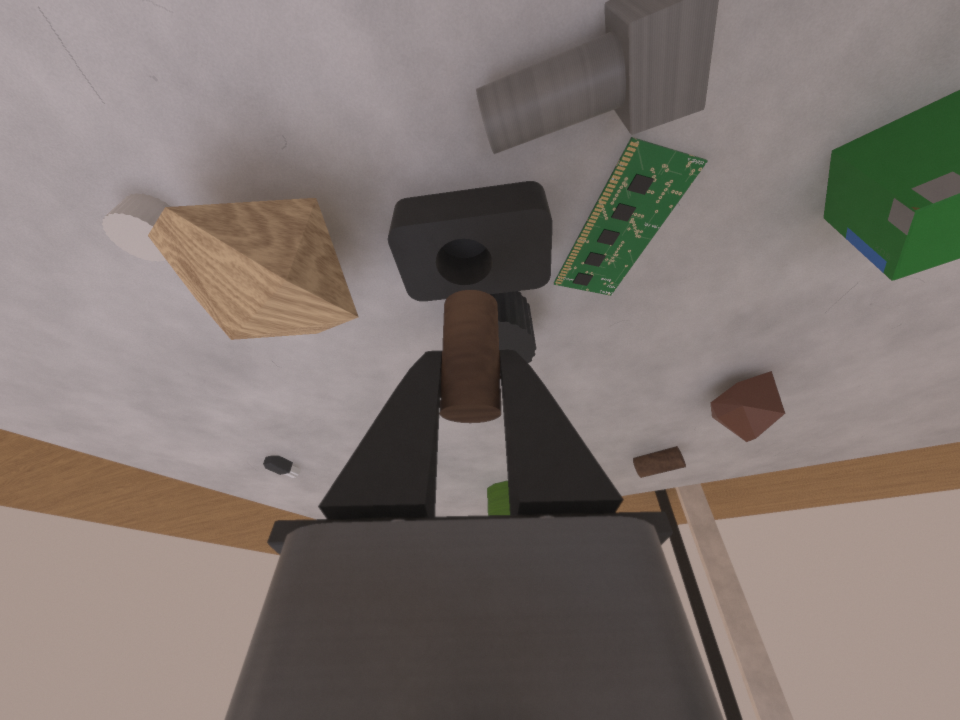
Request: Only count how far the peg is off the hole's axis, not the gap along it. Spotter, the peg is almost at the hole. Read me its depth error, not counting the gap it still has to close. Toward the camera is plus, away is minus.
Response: -2.6 mm
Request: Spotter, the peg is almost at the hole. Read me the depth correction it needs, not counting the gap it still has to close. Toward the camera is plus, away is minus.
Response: +2.6 mm
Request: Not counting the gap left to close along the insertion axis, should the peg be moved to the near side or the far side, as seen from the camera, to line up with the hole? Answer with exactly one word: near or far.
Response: near
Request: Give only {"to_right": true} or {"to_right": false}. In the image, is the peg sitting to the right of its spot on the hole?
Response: {"to_right": true}
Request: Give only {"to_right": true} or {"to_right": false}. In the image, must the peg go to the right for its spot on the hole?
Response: {"to_right": false}
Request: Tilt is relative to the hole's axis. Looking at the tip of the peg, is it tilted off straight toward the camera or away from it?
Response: Toward
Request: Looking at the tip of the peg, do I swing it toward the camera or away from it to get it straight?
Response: Away
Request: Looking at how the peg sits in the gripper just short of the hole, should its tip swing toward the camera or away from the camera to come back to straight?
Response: Its tip should swing 11° away from the camera.
